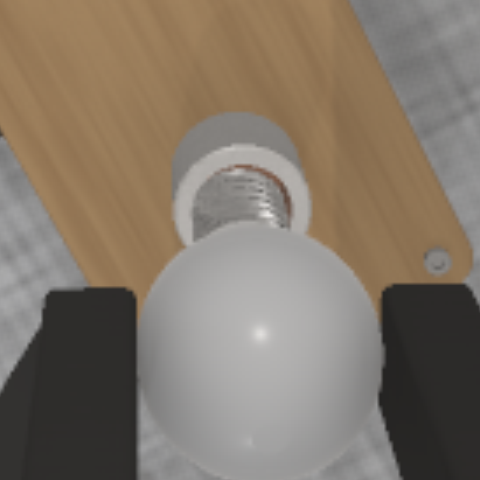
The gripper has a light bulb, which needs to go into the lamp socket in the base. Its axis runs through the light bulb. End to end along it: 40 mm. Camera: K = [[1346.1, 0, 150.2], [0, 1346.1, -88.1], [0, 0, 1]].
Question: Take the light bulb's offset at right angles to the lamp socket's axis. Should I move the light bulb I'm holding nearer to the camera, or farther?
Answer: I should move it farther.
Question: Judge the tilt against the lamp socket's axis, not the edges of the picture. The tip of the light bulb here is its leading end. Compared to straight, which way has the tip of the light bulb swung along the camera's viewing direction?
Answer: Toward the camera
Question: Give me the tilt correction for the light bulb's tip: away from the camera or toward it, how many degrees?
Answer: Away from the camera, 8°
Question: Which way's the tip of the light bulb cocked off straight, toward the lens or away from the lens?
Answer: Toward
